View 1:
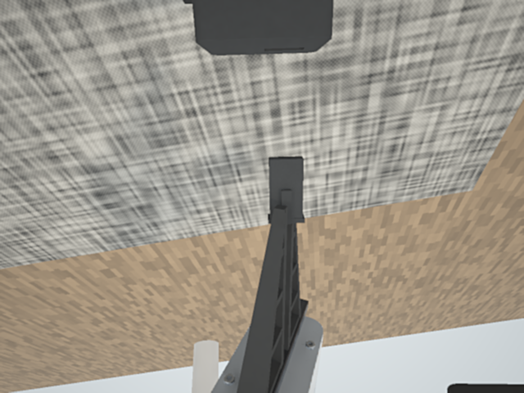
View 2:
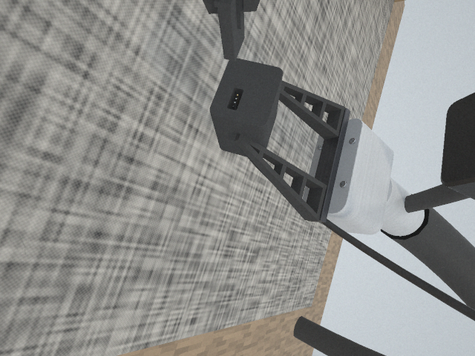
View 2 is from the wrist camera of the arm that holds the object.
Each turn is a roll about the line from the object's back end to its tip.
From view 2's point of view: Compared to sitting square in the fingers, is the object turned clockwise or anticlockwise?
clockwise

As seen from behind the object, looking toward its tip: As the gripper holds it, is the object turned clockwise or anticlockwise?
clockwise

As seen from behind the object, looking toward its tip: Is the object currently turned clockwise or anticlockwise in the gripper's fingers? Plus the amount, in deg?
clockwise, 20°

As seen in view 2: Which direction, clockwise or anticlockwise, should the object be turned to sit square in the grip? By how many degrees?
anticlockwise, 20°

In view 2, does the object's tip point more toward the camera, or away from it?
away
